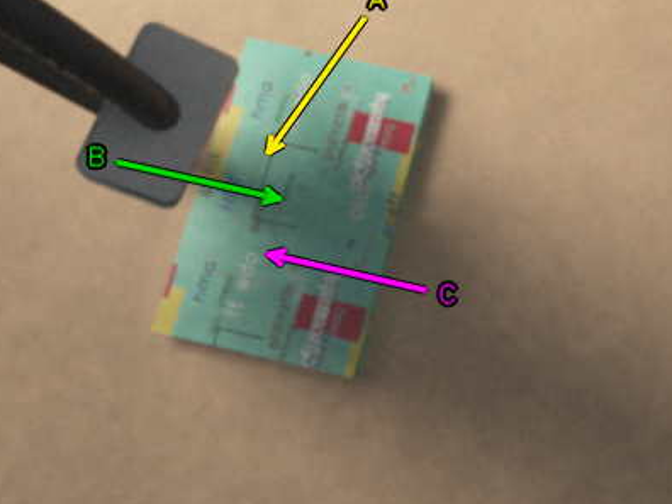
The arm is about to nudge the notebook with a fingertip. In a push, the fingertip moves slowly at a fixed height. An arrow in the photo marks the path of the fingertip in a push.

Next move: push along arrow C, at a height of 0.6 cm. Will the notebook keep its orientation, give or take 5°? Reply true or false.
false
